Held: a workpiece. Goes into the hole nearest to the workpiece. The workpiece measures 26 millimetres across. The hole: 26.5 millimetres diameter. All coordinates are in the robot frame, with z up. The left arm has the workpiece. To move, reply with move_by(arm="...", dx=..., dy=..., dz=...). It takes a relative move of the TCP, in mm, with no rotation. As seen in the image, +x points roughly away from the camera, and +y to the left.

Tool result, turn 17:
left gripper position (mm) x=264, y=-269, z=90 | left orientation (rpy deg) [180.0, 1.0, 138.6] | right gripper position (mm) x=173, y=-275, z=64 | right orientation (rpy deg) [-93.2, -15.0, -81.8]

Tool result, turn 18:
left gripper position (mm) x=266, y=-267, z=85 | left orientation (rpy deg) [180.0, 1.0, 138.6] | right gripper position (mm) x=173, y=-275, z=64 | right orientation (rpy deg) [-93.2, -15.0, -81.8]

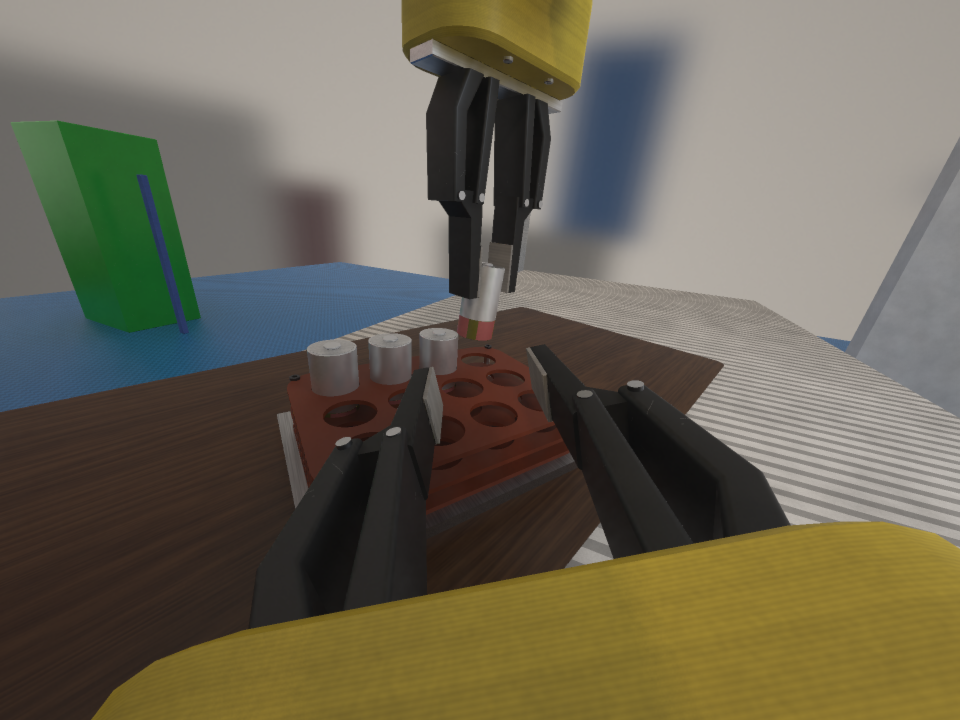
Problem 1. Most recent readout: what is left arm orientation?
[180.0, 1.0, 138.6]
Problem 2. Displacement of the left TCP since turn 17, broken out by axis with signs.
x=2, y=2, z=-5
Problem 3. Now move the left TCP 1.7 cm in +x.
move_by(arm="left", dx=17, dy=0, dz=0)
